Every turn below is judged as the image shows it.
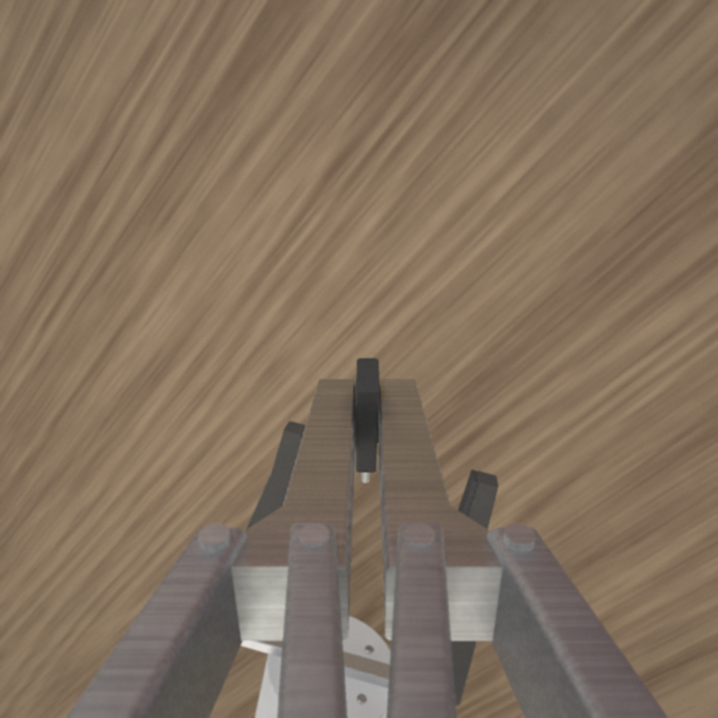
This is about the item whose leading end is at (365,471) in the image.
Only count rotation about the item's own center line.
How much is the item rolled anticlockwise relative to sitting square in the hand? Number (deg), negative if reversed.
0
